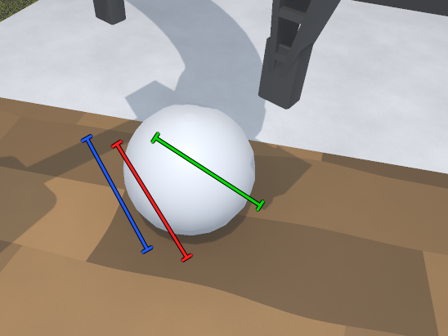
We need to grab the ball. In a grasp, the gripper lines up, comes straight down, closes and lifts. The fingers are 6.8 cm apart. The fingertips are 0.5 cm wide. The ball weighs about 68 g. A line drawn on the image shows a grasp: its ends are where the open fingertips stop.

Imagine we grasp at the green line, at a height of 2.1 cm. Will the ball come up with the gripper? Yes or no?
Yes
